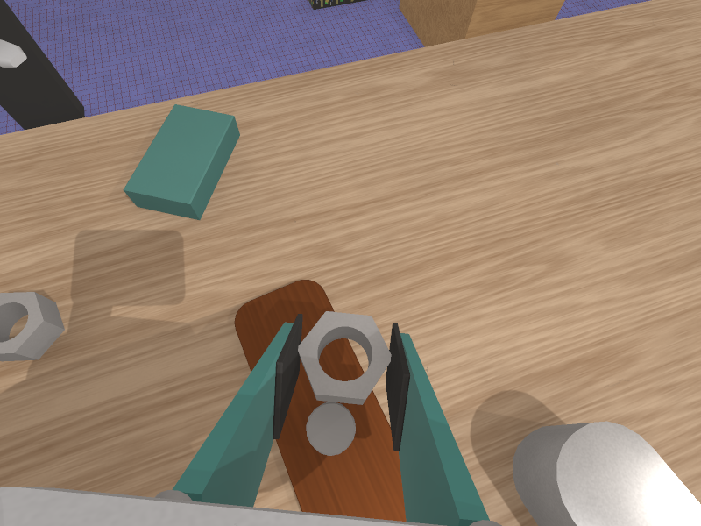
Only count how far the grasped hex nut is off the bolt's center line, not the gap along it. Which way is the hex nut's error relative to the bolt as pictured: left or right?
Right
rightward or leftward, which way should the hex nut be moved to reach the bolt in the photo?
leftward
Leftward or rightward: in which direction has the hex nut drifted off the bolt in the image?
Rightward
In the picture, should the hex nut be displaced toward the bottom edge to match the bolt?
Yes
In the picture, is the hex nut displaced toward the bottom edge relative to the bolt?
No
